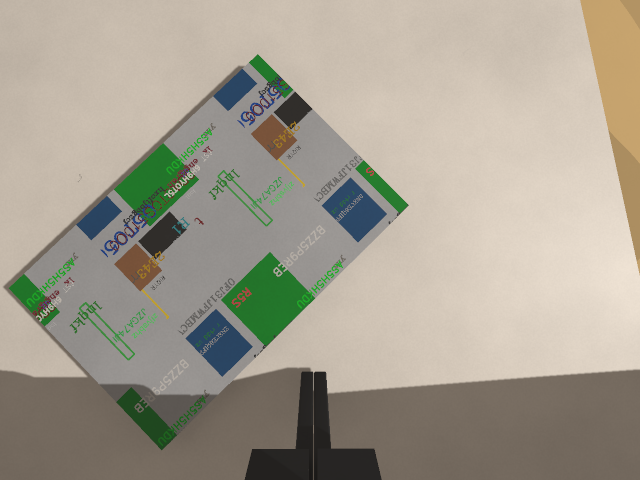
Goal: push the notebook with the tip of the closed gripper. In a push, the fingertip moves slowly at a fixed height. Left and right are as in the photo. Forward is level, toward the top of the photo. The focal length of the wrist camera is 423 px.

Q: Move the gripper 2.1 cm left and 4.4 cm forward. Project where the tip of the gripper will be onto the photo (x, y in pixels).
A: (262, 282)

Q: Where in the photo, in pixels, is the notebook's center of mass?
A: (214, 246)

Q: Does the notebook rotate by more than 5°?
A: Yes.
